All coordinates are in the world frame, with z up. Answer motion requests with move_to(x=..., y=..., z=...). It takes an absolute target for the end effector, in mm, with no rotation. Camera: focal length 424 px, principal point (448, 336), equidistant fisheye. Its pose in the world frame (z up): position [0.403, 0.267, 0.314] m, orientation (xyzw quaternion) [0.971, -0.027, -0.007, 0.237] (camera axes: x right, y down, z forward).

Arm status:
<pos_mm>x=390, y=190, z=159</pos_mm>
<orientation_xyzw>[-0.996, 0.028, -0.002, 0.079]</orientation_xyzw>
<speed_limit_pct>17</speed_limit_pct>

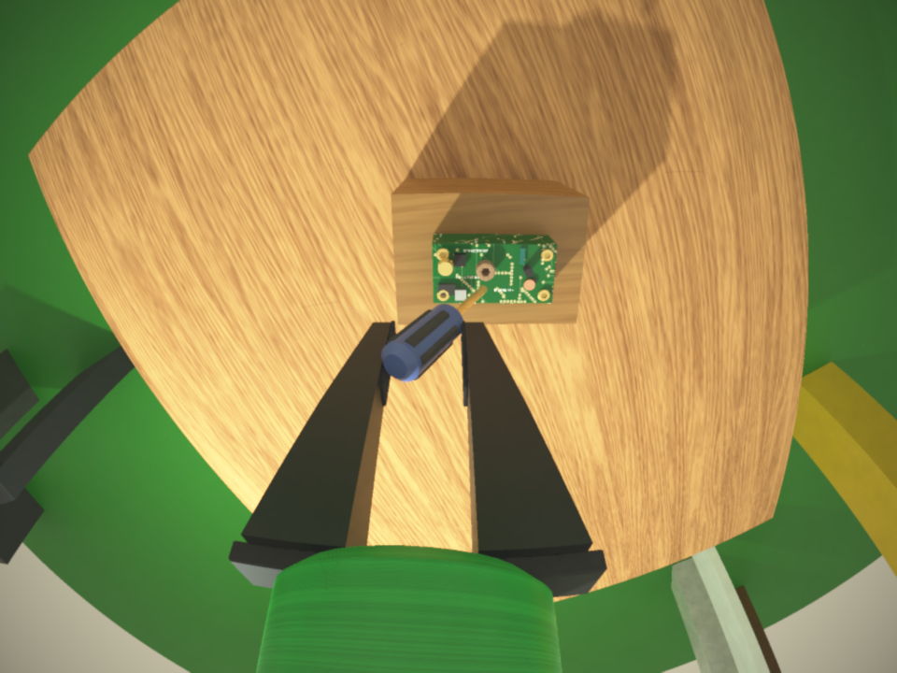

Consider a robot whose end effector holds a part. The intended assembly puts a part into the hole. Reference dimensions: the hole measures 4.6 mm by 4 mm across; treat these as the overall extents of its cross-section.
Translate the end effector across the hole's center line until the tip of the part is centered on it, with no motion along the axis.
move_to(x=392, y=195, z=159)
